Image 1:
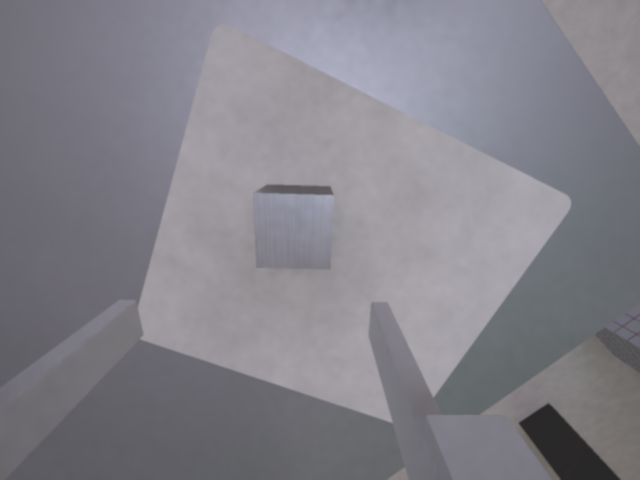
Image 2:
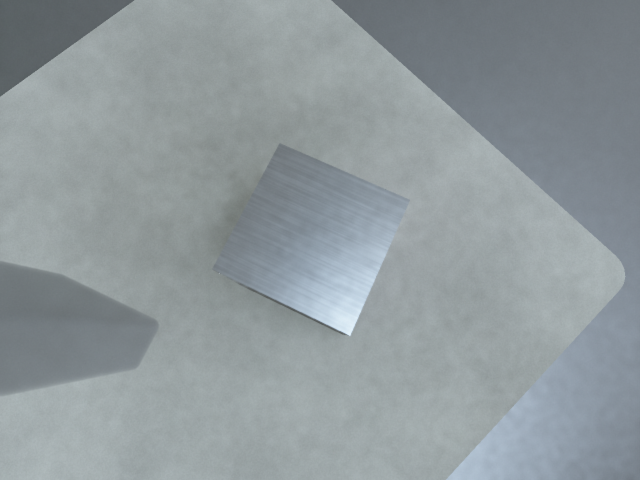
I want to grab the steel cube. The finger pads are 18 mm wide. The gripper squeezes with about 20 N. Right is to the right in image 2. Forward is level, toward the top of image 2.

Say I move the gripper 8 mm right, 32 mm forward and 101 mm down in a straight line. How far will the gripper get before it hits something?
About 95 mm
